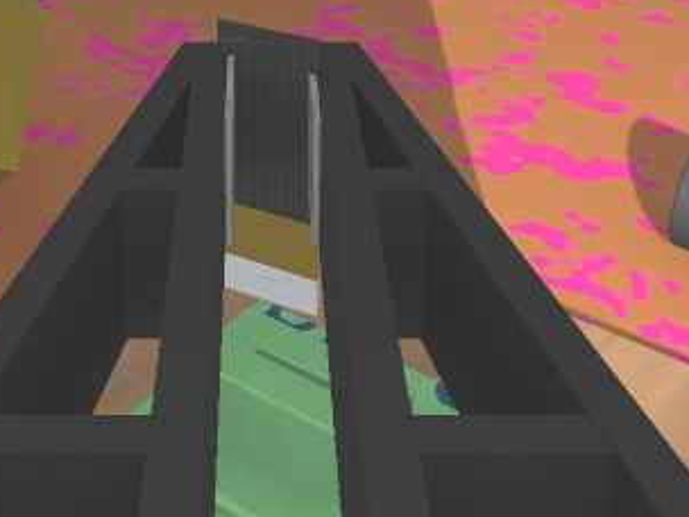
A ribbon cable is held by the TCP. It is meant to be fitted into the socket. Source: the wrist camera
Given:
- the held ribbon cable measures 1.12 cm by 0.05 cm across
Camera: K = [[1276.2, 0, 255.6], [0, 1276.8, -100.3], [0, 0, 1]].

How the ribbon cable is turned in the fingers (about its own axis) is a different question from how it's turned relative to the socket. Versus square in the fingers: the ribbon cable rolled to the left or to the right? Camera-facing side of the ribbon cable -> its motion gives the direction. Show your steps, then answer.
Across its tip, its midline runs from (220, 283) to (316, 315)
Square in the fingers, that would run from (212, 298) to (322, 298)
So it's rolled about 29° to the left
So: Left
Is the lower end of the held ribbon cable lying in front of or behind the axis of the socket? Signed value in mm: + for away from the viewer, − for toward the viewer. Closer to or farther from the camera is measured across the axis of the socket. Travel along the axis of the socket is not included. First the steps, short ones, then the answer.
Tip at (267, 298), socket at (301, 370)
Gap along the axis ≈ 14.0 mm
Pushed straight in, it lands at (259, 411)
Its miss has a component of 45.1 px toward the viewer
Scale that way ≈ 6.34 px/mm
Offset = 45.1 / 6.34 = 7.1 mm
So: -7.1
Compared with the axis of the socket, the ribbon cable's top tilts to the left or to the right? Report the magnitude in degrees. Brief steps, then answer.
Tip at (267, 298)
20 mm back along its center line: (268, 120)
If it were straight, that would be at (280, 124)
The difference has a component of 12.9 px to the left
At about 10.32 px/mm, that's 12.9 / 10.32 = 1.2 mm
Its top leans asin(1.2 / 20) = 3° that way, so its tip points to the right
So: Left, 3 degrees
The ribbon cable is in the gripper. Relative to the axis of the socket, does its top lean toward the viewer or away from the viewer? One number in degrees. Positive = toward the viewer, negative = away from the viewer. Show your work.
If it were straight, the ribbon cable would be seen about 54° from end-on
It's seen about 56° from end-on
Its top leans 56 - 54 = 2° away from the viewer, so its tip points toward the viewer
So: -2
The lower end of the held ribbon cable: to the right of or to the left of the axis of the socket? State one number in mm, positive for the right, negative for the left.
-4.2
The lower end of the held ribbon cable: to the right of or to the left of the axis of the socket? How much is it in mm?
Left, 4.2 mm
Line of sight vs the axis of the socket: 51 degrees
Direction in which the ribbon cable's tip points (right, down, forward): [0.00, 0.96, 0.29]
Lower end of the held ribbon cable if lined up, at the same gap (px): (311, 261)
